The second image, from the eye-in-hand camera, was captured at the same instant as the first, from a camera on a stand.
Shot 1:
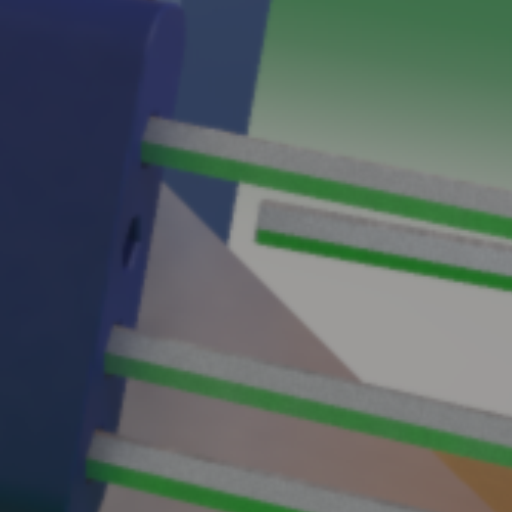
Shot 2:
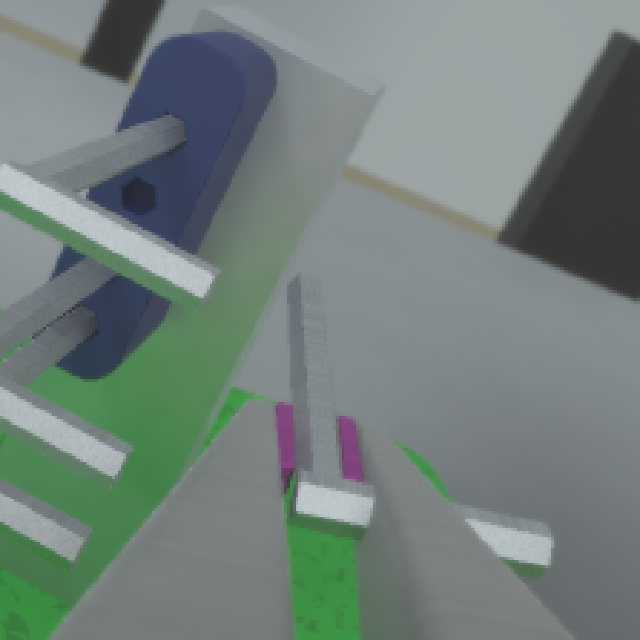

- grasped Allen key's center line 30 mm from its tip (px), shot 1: (465, 259)
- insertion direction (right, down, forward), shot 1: [-0.94, -0.16, 0.31]
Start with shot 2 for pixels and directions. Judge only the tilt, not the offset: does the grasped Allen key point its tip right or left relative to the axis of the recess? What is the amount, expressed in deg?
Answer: left, 10°
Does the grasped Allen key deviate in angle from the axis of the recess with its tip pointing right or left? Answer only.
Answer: left
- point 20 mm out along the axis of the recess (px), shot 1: (278, 276)
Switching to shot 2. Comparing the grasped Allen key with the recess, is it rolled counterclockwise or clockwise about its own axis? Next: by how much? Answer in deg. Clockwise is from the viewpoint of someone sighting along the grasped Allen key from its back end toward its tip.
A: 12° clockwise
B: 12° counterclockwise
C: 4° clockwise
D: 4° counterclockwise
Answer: B
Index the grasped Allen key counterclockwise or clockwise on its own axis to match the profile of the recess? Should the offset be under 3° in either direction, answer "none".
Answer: clockwise
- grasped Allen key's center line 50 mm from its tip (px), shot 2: (313, 402)
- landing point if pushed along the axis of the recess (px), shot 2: (311, 278)
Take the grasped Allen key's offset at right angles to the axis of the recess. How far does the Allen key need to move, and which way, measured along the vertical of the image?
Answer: 14.2 mm toward the top
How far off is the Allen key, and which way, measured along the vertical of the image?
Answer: 14.2 mm toward the bottom
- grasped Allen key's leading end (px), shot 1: (257, 220)
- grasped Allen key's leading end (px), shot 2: (304, 288)
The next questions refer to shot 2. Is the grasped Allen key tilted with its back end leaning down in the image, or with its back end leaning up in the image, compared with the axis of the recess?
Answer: down
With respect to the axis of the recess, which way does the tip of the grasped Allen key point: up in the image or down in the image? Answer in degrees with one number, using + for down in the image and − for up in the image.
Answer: -5
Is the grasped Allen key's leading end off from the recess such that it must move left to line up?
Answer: yes
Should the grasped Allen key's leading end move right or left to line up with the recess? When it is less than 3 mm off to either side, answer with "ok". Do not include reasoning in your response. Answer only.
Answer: left
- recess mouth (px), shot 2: (137, 198)
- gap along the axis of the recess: 8.3 mm
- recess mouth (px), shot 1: (132, 244)
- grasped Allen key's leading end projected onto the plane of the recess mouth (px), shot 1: (201, 208)
